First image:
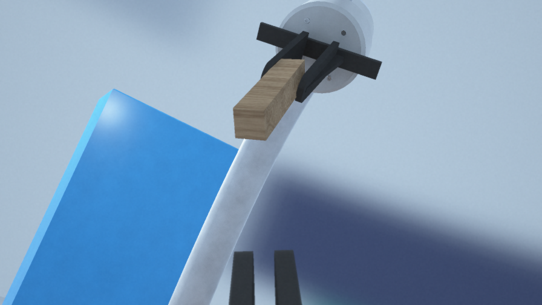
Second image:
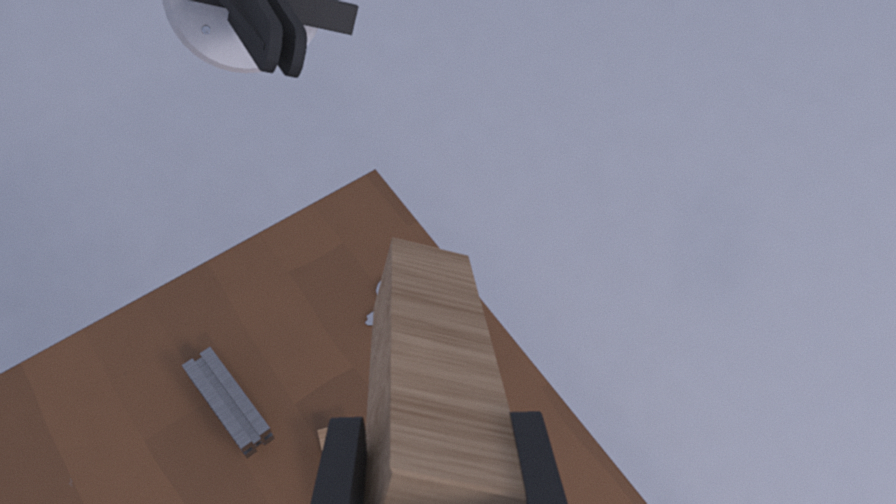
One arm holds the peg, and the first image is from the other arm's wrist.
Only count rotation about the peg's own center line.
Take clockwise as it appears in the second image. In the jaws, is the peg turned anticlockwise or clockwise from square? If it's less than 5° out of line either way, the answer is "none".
clockwise
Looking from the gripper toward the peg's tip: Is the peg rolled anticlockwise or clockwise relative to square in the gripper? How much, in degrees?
clockwise, 16°
